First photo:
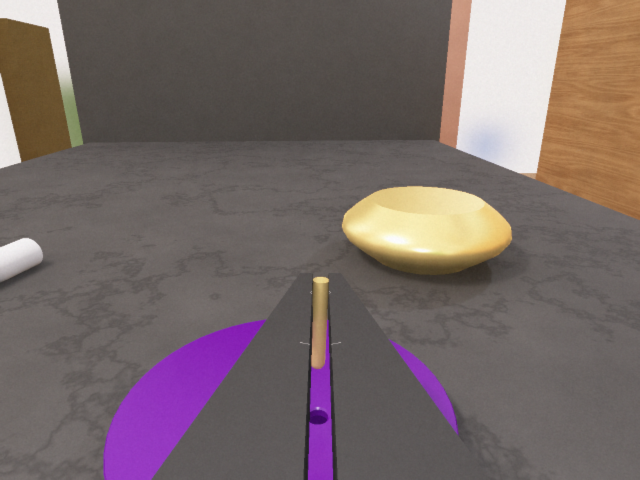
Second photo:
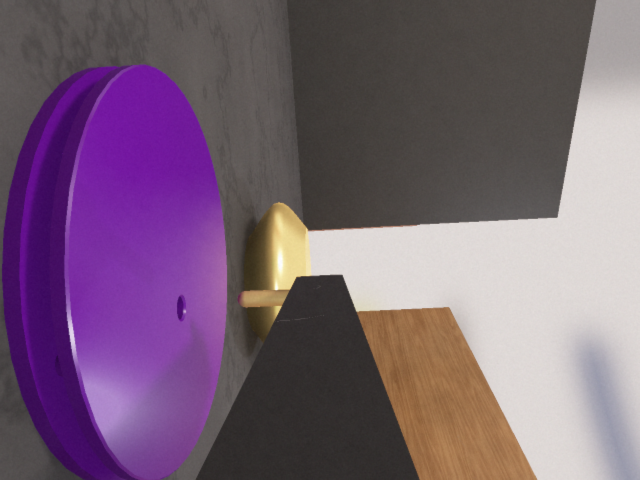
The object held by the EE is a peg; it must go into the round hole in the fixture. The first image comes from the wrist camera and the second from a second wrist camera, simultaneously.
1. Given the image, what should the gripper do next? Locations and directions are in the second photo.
Swing the peg's rear end 4° toward the viewer, pivoting on its tip. Move the peg 2 mm toward the bottom of the picture and 3 mm toward the viewer. Then guide it straight in.
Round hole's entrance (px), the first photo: (317, 415)
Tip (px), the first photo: (317, 367)
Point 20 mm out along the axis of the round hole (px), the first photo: (317, 359)
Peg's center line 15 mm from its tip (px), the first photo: (319, 322)
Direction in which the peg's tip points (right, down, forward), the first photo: [-0.04, 0.96, 0.28]
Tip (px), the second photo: (237, 299)
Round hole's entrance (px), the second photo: (181, 307)
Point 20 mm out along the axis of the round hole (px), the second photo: (254, 304)
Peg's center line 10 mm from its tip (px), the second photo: (273, 298)
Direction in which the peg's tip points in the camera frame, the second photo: [-1.00, 0.03, -0.05]
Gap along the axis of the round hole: 15 mm
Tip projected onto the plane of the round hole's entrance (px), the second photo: (184, 301)
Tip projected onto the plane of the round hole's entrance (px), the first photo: (317, 408)
